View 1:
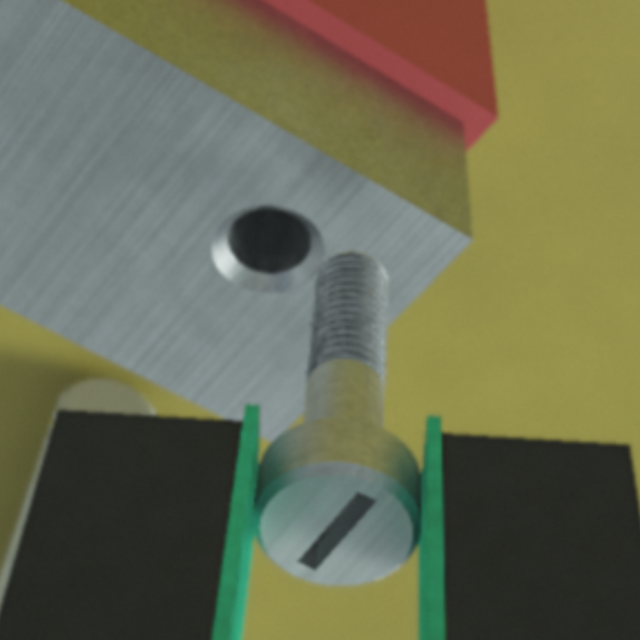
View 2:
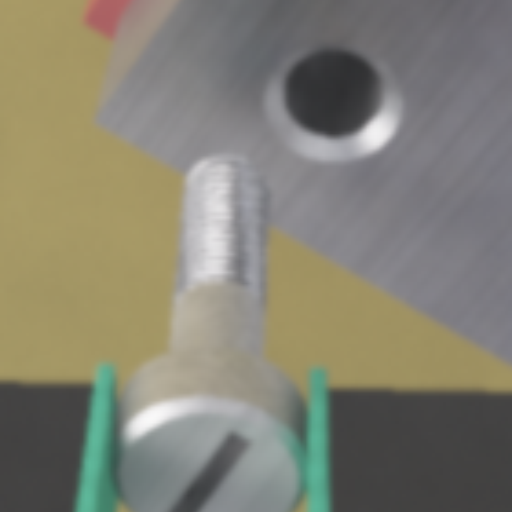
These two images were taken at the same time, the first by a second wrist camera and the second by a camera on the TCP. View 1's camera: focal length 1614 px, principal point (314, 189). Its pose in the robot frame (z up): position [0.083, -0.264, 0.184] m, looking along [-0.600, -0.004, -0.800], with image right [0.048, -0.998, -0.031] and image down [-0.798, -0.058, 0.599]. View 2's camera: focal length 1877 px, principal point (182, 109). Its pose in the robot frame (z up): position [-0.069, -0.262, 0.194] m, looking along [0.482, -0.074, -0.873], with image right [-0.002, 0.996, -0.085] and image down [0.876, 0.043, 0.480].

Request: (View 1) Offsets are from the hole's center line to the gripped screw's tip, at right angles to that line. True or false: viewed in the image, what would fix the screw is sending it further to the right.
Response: False
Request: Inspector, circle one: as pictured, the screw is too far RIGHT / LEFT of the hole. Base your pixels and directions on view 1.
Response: Right
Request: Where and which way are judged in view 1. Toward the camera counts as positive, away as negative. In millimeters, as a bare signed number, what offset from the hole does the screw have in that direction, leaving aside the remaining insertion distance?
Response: 3.3
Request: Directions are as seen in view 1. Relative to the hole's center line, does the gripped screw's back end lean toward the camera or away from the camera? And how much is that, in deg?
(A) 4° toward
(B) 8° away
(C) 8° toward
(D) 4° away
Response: A
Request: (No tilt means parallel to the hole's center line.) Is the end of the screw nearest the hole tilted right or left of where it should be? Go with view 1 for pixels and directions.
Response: right
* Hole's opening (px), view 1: (268, 250)
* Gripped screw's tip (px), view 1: (352, 279)
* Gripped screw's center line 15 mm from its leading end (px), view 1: (344, 398)
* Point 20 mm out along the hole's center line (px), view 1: (254, 414)
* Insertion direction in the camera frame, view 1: [0.03, -0.60, 0.80]
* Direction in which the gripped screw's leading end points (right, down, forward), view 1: [0.06, -0.54, 0.84]
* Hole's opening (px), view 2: (333, 102)
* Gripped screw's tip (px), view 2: (227, 188)
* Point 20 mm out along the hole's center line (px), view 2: (328, 255)
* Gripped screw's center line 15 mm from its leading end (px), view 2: (218, 326)
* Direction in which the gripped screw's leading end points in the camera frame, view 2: [0.06, -0.54, 0.84]
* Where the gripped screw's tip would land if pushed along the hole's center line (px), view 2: (233, 138)
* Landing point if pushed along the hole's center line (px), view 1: (353, 225)
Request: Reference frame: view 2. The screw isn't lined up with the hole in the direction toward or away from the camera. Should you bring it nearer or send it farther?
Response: Nearer
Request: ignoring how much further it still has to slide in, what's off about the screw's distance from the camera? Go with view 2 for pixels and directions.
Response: it's too far
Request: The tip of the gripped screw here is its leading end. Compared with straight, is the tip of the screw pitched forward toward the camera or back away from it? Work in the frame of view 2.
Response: The tip is pitched forward toward the camera.
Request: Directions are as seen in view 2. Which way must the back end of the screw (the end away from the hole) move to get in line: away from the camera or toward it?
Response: Toward it
